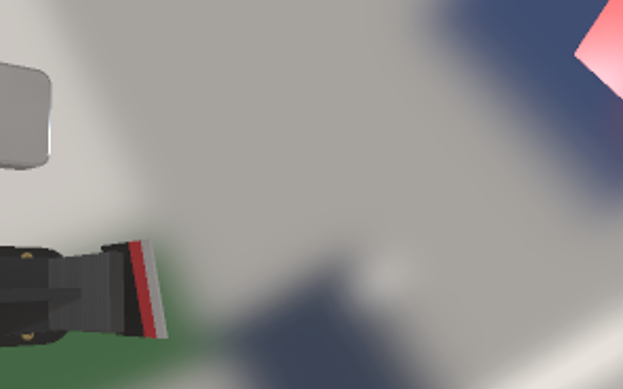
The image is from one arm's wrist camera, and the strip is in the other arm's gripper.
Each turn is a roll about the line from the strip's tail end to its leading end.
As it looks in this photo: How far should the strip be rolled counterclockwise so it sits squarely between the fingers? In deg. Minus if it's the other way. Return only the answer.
-10
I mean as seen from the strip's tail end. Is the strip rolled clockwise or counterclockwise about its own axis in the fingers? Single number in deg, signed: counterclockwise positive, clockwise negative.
-10
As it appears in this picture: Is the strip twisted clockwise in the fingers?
no
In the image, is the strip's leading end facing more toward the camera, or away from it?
toward
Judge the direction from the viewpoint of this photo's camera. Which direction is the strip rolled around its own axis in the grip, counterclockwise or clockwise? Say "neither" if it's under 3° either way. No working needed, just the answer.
counterclockwise
